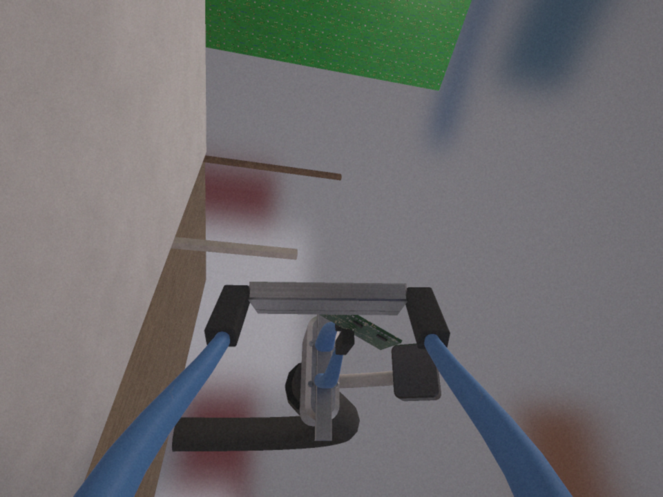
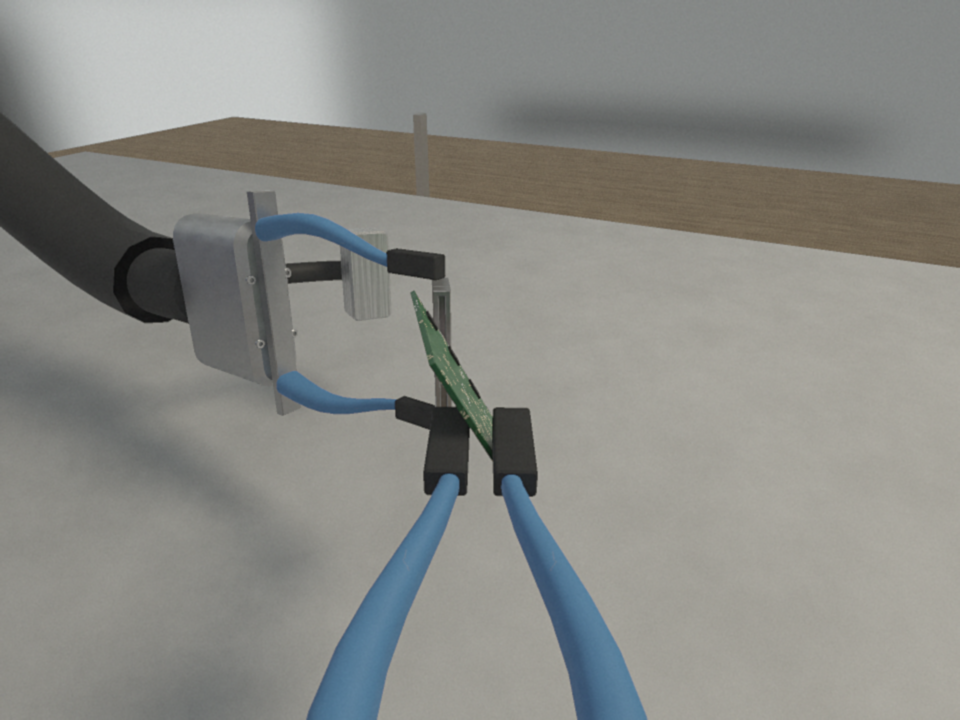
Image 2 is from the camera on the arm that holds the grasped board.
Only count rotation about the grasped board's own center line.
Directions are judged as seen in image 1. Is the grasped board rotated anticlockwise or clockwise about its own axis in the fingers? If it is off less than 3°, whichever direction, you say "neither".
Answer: clockwise

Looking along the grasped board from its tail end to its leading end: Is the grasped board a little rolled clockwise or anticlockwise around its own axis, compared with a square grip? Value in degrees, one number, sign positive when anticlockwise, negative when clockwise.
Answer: 29

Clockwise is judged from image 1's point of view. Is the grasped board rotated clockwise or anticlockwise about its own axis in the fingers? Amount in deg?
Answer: 29° clockwise

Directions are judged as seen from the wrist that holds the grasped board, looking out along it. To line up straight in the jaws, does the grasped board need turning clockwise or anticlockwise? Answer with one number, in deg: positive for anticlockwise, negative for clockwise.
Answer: -29

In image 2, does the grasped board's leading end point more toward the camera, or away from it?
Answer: away
